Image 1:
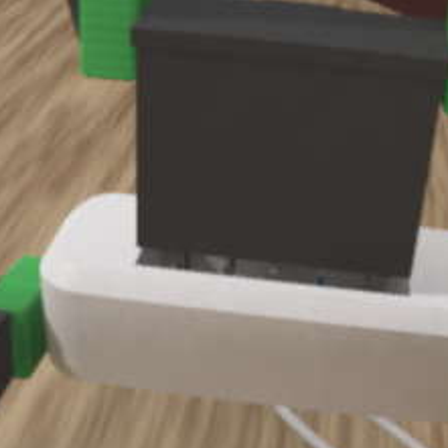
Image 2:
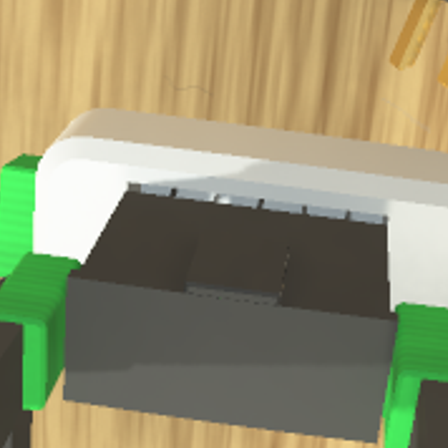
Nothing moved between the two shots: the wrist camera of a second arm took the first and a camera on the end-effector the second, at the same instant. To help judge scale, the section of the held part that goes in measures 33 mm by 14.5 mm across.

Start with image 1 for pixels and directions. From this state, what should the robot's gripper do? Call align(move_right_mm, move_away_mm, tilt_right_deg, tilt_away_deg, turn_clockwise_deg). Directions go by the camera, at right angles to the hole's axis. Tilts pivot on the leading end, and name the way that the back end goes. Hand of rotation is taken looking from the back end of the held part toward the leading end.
align(0.0, 0.0, 0, 0, 0)
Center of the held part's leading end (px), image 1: x=278, y=234
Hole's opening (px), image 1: x=277, y=248
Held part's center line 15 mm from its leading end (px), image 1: x=287, y=123
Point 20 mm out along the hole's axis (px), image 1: x=289, y=101
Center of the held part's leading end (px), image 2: x=249, y=259
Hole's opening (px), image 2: x=251, y=252
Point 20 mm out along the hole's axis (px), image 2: x=234, y=322
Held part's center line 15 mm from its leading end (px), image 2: x=237, y=311
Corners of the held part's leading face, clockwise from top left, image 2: x=125, y=189, x=386, y=224, x=370, y=326, x=119, y=293
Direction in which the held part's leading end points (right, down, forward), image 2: [0.05, -0.37, 0.93]
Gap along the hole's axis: 2 mm
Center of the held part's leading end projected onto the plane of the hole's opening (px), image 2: x=251, y=252
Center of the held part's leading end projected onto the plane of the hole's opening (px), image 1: x=277, y=248
